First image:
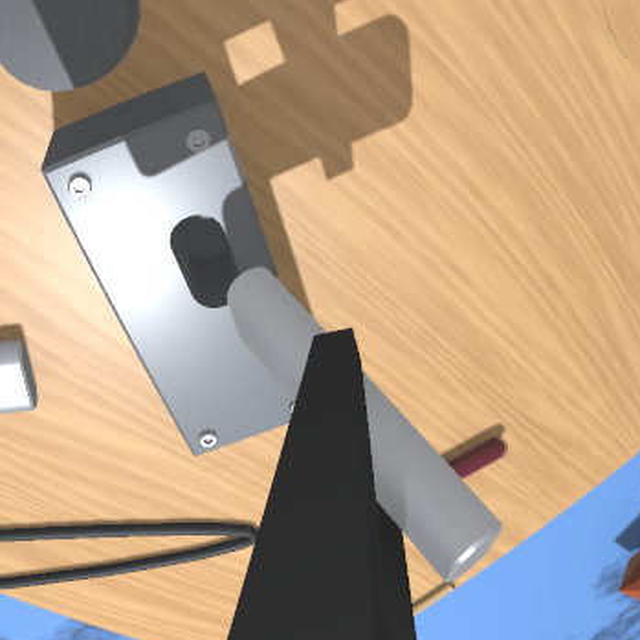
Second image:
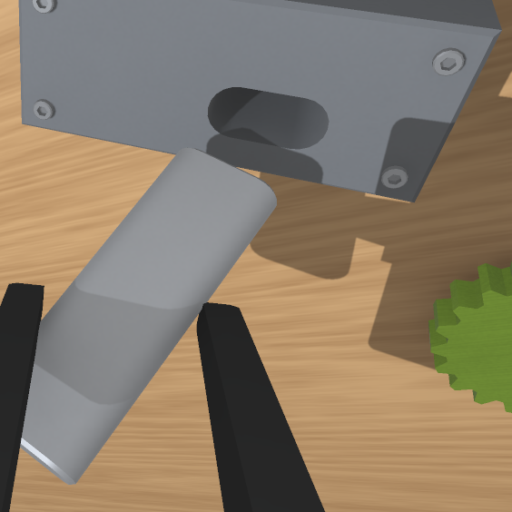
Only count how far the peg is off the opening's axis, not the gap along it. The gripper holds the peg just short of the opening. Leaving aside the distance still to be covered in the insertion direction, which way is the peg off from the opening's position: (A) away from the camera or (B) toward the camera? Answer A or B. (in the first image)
A
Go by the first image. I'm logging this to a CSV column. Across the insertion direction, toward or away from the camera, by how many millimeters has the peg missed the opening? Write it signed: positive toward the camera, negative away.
-3.6
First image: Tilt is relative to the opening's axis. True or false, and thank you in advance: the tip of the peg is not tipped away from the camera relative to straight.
True
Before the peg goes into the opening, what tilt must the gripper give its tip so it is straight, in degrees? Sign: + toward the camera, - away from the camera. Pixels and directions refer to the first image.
-19°
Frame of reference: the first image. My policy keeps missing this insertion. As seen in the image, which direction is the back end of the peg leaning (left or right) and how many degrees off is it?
Right, 21 degrees
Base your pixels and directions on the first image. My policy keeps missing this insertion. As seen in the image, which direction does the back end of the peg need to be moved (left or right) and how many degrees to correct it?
Left, 21 degrees
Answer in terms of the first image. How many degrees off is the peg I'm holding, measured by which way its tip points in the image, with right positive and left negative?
-21°
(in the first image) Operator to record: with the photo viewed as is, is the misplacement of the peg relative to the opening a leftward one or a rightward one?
Rightward
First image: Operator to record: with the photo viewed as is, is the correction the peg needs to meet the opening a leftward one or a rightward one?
Leftward
